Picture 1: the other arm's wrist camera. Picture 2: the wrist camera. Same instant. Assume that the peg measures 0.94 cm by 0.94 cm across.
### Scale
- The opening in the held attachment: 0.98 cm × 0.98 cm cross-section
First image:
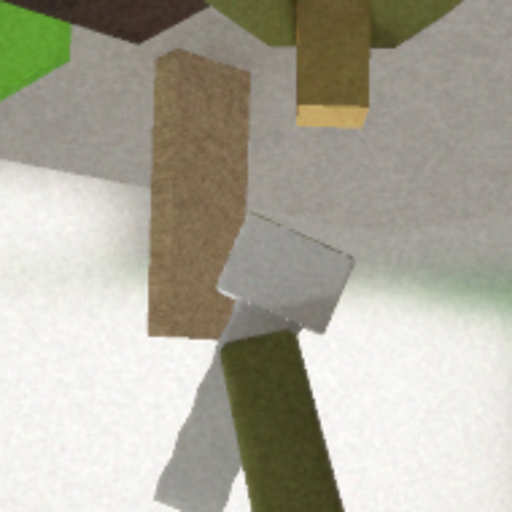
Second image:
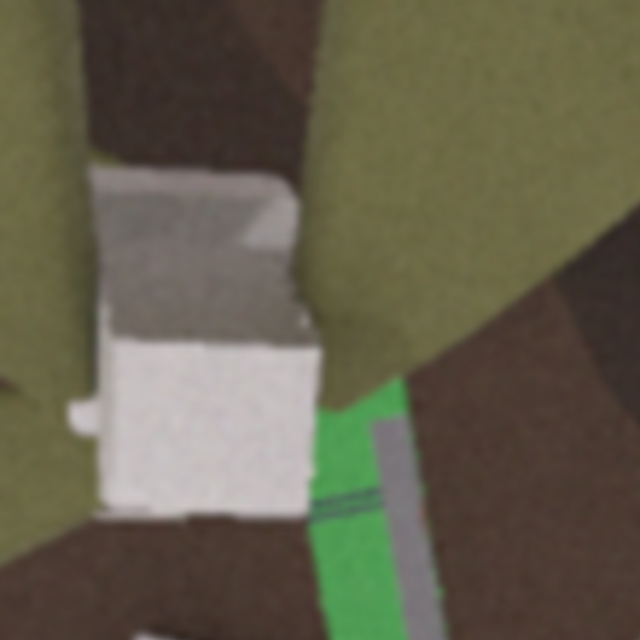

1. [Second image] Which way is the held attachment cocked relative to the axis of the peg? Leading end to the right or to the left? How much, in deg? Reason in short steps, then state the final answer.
Leading end at [176, 289]
30 mm back along its center line: [201, 386]
If it were straight, that would be at [186, 165]
The difference has a component of 15.0 px to the right
At about 16.88 px/mm, that's 15.0 / 16.88 = 0.9 mm
Its rear end leans asin(0.9 / 30) = 2° that way, so its leading end points to the left
Answer: Left, 2°
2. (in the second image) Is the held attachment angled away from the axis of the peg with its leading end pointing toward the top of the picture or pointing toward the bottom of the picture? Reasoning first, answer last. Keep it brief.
Leading end at [176, 289]
30 mm back along its center line: [201, 386]
If it were straight, that would be at [186, 165]
The difference has a component of 210.7 px toward the bottom of the picture
At about 18.1 px/mm, that's 210.7 / 18.1 = 11.6 mm
Its rear end leans asin(11.6 / 30) = 23° that way, so its leading end points toward the top of the picture
Answer: Up
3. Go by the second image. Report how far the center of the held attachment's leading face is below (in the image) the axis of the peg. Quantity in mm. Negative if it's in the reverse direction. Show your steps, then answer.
Leading end at [176, 289], peg at [122, 284]
Gap along the axis ≈ 16.4 mm
Pushed straight on, it lands at [172, 336]
Its miss has a component of 51.2 px toward the bottom of the picture
Scale that way ≈ 12.91 px/mm
Offset = 51.2 / 12.91 = 4.0 mm
Answer: 4.0
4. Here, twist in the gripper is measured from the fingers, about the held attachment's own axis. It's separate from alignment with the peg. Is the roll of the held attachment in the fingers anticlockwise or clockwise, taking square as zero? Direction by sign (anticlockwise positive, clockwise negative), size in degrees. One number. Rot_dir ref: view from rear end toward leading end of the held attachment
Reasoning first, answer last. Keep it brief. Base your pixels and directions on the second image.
Across its leading end, its midline runs from [69, 284] to [281, 294]
Square in the fingers, that would run from [69, 286] to [281, 291]
So it's rolled about 1° clockwise
Answer: -1
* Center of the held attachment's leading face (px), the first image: [300, 241]
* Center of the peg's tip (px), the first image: [331, 117]
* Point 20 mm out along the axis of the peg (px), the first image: [330, 263]
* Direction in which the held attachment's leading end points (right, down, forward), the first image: [0.40, -0.92, 0.00]
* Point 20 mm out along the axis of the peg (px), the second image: [119, 216]
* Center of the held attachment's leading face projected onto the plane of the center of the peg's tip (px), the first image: [301, 124]
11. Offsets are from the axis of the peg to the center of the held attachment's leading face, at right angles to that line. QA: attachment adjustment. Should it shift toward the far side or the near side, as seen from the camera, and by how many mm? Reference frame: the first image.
Near side, 3.9 mm
